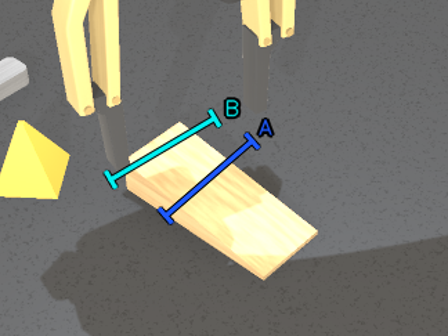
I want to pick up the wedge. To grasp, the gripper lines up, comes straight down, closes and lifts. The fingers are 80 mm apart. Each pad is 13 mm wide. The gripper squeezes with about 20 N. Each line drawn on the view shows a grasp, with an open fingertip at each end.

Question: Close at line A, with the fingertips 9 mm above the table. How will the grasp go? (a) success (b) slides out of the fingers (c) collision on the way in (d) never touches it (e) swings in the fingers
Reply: a
